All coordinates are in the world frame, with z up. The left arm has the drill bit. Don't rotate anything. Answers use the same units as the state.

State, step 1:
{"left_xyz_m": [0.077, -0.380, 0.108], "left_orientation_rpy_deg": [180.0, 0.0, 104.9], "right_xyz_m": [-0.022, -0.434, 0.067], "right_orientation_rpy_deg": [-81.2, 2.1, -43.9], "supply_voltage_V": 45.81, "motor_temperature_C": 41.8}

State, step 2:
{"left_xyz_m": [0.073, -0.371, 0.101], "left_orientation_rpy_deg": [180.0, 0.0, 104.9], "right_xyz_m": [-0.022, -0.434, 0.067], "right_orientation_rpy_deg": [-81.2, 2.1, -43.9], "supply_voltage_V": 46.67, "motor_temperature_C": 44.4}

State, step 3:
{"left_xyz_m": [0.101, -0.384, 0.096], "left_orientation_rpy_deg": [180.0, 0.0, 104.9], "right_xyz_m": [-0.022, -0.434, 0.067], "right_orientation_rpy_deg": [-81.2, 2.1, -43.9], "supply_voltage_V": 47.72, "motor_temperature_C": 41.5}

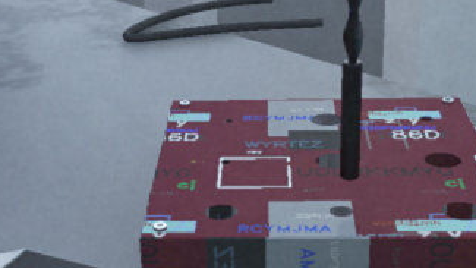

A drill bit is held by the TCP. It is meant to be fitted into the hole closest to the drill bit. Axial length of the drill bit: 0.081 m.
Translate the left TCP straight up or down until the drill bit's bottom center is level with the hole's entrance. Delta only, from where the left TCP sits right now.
[0.000, 0.000, -0.008]
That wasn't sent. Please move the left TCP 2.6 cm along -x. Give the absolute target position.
[0.075, -0.384, 0.096]
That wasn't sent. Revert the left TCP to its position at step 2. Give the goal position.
[0.073, -0.371, 0.101]
